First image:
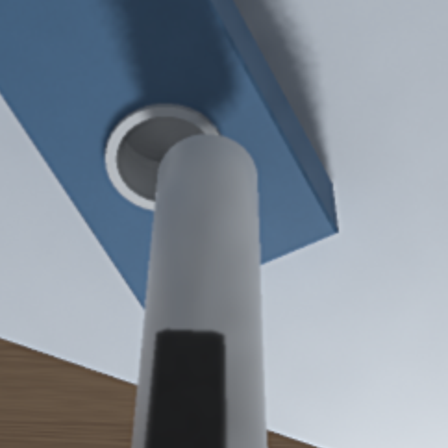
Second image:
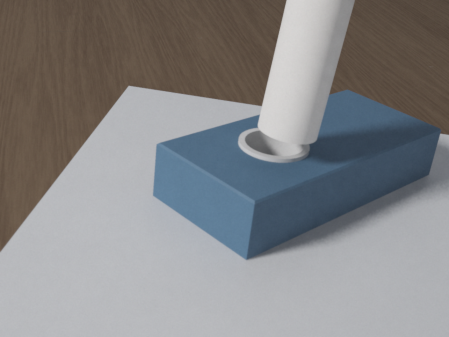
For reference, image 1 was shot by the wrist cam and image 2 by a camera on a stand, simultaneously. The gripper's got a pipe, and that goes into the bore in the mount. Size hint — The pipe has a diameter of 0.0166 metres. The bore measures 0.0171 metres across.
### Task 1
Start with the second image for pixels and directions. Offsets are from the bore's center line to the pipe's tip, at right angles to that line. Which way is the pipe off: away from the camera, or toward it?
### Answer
toward
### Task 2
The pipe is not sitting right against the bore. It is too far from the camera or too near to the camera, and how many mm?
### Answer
Too near to the camera, by 6 mm.
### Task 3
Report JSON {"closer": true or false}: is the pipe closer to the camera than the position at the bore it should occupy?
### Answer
{"closer": true}
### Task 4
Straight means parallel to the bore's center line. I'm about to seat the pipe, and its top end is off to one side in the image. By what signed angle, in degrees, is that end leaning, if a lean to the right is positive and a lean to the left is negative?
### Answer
4.6°
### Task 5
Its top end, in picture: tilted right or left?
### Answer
right
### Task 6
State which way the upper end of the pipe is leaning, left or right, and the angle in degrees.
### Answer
Right, 4.6 degrees
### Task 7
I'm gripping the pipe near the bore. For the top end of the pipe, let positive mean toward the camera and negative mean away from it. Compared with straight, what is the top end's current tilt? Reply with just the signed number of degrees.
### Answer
-2.7
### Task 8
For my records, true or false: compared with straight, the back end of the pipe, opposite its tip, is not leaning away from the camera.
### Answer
False
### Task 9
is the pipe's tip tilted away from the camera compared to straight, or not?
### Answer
no
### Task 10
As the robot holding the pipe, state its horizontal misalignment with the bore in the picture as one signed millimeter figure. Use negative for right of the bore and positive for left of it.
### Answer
-3 mm
